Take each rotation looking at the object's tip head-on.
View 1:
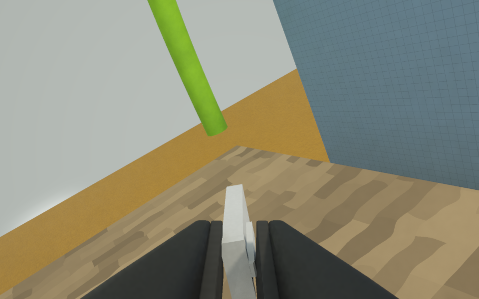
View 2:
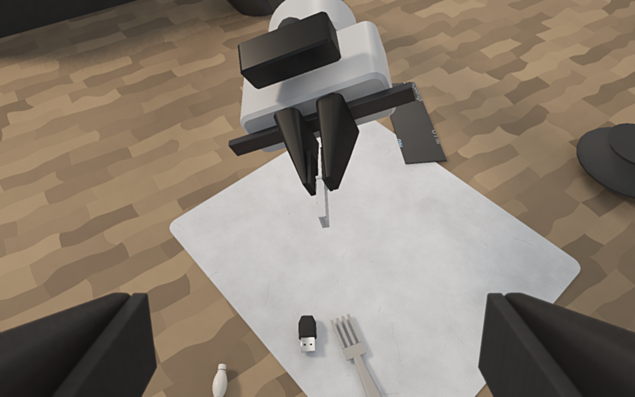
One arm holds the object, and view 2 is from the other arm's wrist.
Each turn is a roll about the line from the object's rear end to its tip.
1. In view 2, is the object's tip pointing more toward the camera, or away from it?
Toward

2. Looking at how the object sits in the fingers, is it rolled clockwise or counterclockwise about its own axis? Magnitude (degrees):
Clockwise, 11 deg

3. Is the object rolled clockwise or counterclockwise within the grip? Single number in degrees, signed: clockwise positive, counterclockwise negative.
+11
